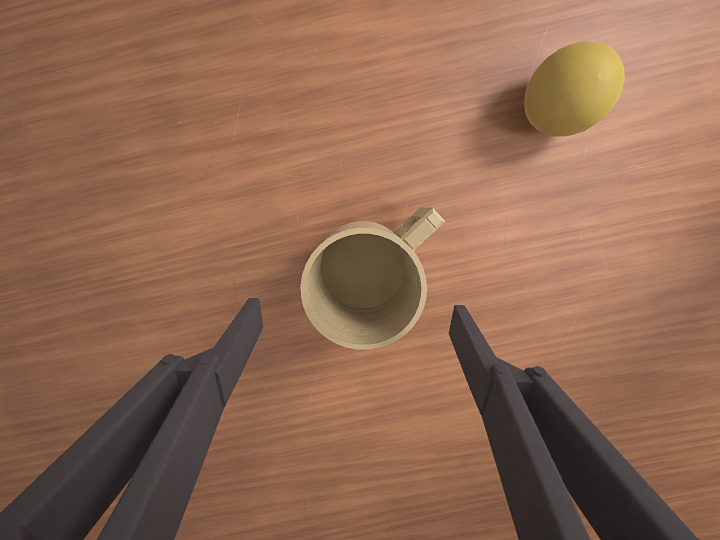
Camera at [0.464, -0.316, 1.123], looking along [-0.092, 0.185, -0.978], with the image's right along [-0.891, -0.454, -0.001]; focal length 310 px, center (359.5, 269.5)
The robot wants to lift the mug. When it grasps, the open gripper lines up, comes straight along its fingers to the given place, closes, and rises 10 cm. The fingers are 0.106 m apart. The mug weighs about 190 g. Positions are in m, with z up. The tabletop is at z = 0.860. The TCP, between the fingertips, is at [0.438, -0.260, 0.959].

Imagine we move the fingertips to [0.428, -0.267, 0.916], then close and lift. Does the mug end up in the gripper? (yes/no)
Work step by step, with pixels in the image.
Open fingertips: [298, 290] and [451, 295]
Their height above the table: 0.056 m
Way in: clear.
The fingers overlap it by 0.024 m from their tips.
Width at the pads: 0.077 m
Once gripped, the pads press on it head-on.
Weight: about 190 g
Center of mass: [368, 270]
The pads can hold that.
Answer: yes

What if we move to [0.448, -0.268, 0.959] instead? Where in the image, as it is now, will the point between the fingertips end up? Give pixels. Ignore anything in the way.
[346, 297]

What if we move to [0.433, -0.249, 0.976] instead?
[355, 351]

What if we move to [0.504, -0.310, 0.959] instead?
[285, 179]

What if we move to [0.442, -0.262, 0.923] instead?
[352, 292]

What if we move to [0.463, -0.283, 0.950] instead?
[335, 258]

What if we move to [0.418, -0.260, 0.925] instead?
[383, 312]

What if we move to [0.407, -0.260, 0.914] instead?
[396, 312]
